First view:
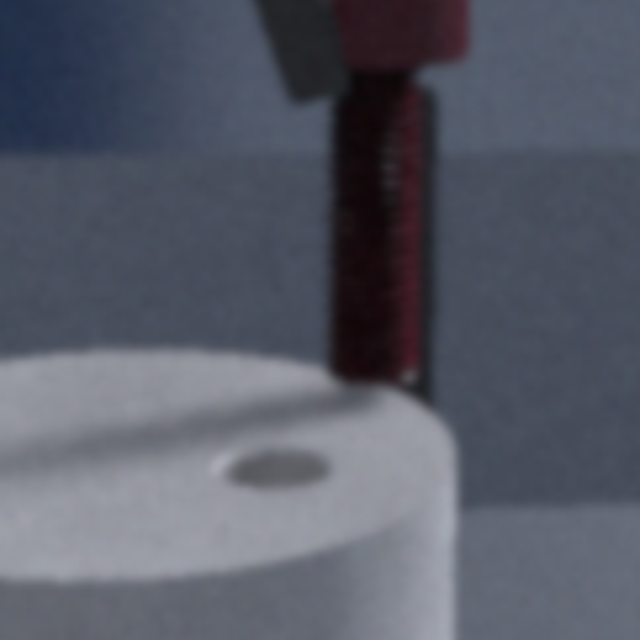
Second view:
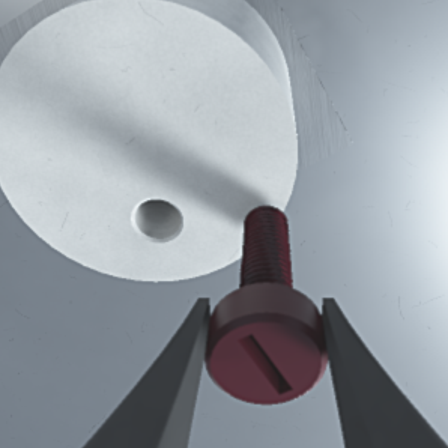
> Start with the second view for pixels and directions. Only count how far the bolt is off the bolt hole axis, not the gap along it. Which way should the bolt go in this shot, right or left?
It should go left.

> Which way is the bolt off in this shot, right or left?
It's off to the right.

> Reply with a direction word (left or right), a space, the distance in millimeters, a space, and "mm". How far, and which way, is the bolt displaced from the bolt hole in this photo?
right 38 mm

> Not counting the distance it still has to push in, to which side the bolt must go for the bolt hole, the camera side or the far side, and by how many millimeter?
To the far side, 8 mm.

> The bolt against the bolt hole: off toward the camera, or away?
toward the camera

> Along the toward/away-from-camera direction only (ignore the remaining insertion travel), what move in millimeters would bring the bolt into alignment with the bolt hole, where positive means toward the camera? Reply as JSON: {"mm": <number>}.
{"mm": -8}
